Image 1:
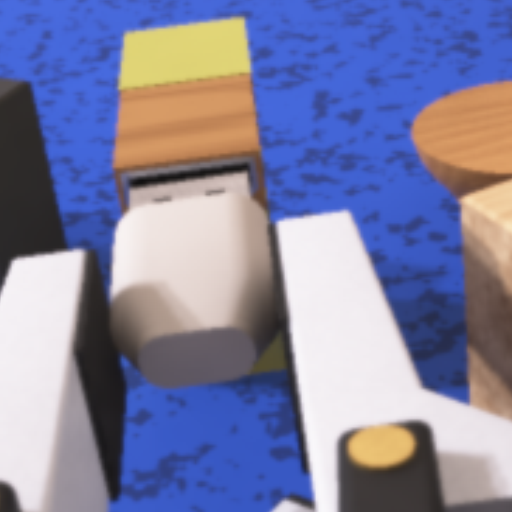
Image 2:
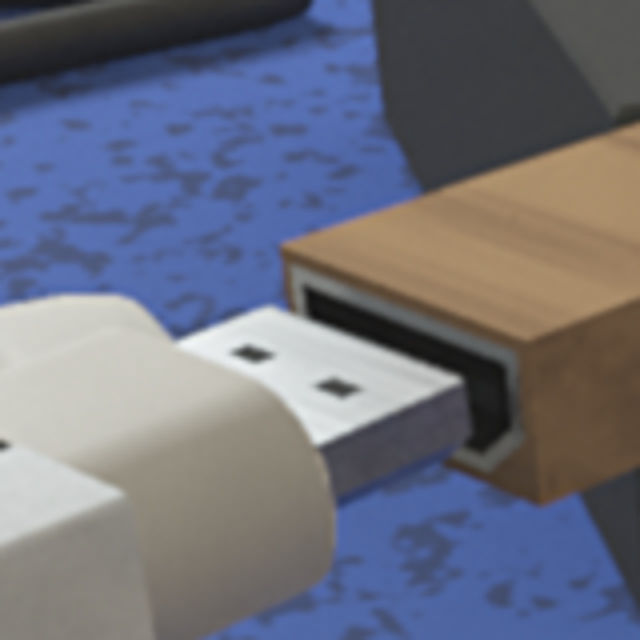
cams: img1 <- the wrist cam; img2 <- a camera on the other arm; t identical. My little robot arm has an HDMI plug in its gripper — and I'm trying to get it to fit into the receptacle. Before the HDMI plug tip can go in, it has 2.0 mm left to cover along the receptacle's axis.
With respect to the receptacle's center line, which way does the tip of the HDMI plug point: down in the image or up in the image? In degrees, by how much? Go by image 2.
up, 2°
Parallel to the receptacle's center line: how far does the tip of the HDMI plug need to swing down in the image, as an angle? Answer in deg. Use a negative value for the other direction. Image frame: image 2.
2
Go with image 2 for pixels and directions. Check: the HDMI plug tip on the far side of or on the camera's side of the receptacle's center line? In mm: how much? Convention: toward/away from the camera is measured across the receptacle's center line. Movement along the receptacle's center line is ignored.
0.0 mm
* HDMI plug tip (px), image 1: (191, 196)
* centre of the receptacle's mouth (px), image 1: (191, 189)
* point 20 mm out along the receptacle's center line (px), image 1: (192, 272)
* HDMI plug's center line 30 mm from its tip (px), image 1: (196, 341)
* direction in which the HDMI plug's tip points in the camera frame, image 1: [-0.07, -0.50, 0.86]
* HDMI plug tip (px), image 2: (374, 386)
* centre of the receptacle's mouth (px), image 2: (407, 374)
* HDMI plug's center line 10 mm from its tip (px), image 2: (200, 460)
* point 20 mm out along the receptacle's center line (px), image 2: (45, 513)
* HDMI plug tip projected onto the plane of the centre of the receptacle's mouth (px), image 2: (407, 373)
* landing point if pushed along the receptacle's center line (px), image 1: (191, 188)
